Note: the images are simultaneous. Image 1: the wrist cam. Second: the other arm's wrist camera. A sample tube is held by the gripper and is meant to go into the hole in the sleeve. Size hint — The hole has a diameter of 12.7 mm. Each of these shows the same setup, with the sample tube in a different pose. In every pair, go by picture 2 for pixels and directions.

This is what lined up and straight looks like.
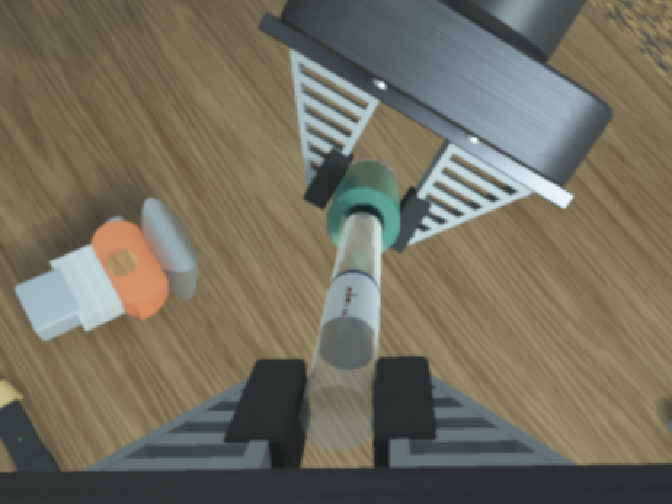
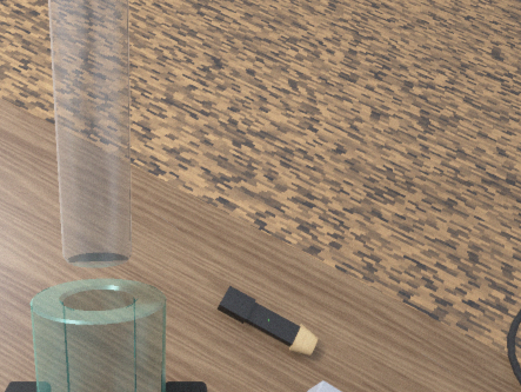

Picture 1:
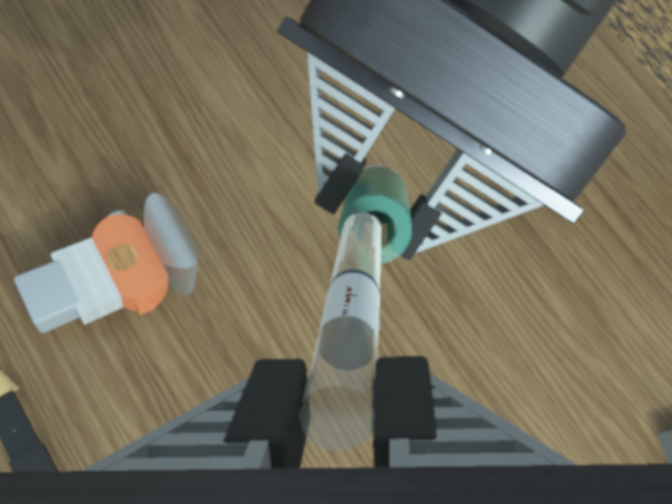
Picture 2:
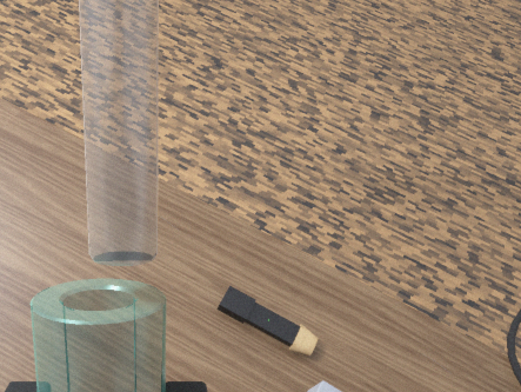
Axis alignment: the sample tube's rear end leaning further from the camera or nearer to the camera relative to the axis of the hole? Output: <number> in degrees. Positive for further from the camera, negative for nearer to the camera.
0.0

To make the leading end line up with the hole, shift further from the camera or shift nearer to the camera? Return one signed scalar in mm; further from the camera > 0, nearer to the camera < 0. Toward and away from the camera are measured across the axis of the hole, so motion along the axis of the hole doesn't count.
0.4

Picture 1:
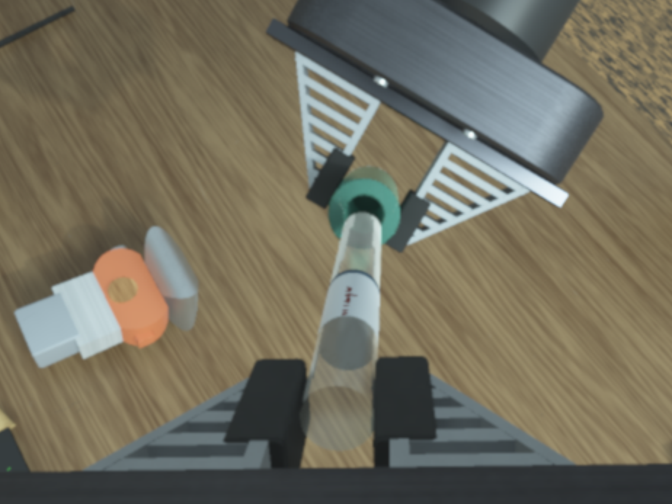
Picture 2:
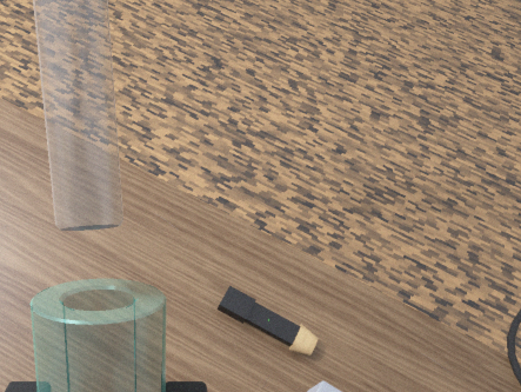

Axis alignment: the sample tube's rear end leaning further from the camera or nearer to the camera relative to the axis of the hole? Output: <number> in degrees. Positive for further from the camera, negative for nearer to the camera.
6.1

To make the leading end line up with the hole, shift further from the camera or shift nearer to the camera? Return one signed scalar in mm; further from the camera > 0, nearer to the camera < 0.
-2.6

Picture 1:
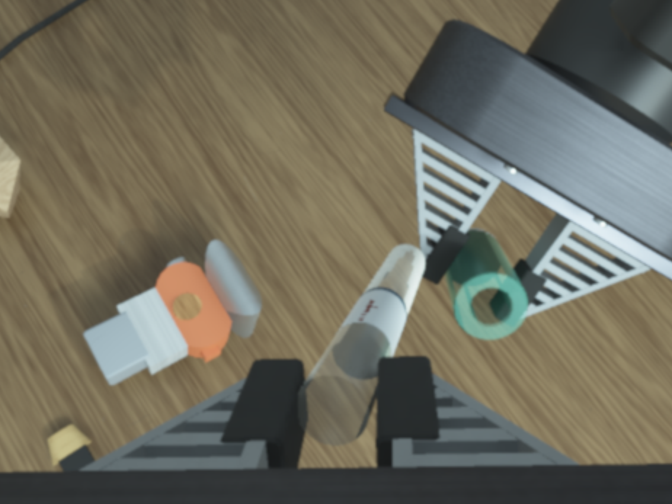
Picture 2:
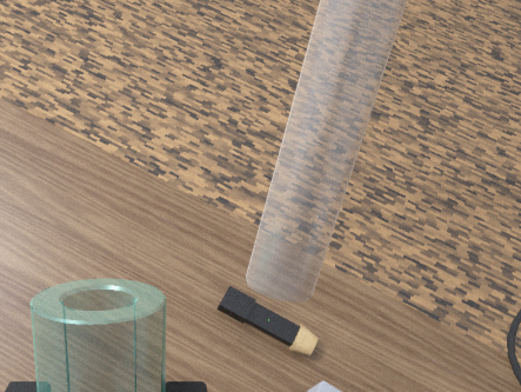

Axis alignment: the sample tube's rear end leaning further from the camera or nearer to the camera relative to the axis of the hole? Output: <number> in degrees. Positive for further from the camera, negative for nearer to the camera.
-0.5

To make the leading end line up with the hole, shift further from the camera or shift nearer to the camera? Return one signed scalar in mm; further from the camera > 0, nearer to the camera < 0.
-2.5

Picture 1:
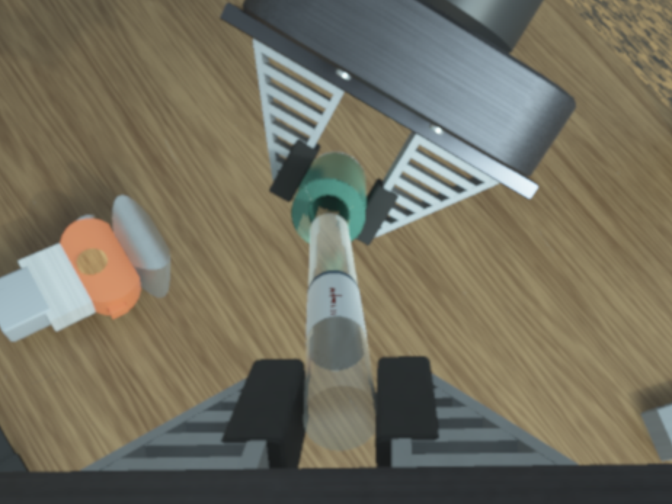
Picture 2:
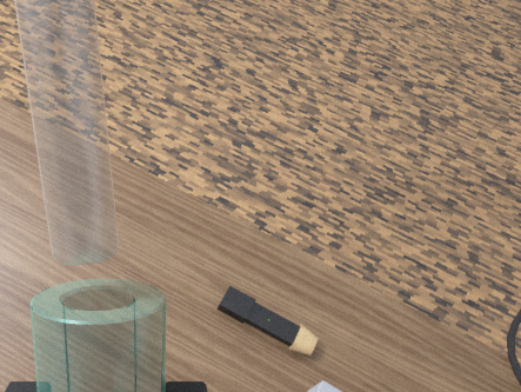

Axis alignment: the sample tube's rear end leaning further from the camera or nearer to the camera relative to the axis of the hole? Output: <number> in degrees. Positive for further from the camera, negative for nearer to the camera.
-1.9

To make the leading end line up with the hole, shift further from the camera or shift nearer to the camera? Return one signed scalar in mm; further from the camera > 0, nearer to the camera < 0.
-2.6

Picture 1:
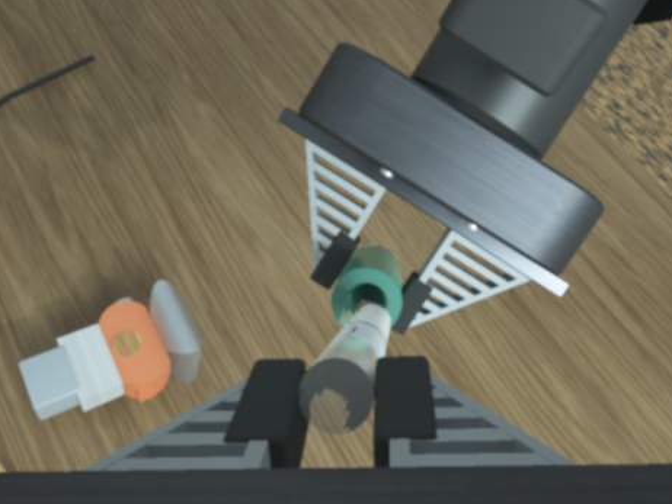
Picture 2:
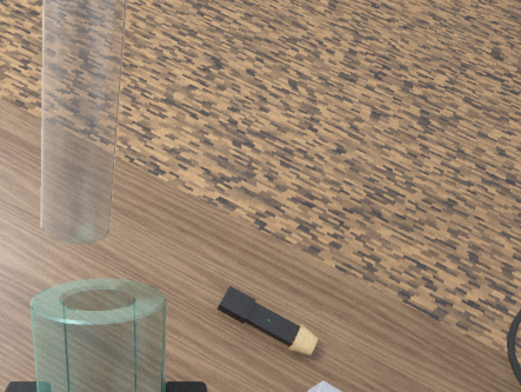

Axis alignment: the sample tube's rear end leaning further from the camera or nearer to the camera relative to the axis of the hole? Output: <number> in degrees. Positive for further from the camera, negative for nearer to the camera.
-9.0

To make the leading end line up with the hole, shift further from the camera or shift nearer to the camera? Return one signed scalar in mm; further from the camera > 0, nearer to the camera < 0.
-2.2
